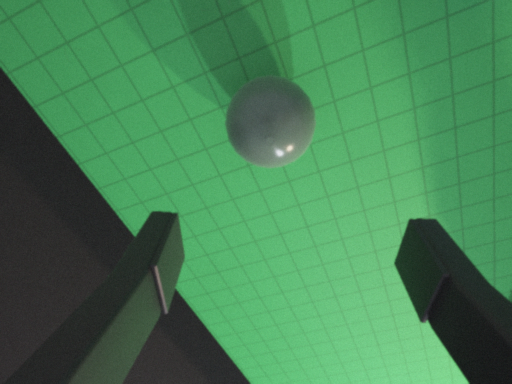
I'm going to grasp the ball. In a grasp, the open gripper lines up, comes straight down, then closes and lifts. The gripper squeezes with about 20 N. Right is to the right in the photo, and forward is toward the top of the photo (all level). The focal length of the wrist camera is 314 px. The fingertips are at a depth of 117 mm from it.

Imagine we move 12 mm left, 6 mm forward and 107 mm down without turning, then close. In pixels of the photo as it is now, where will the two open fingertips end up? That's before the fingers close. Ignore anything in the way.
(201, 119) and (326, 122)

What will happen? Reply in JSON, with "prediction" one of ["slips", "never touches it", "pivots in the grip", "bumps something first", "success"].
{"prediction": "success"}
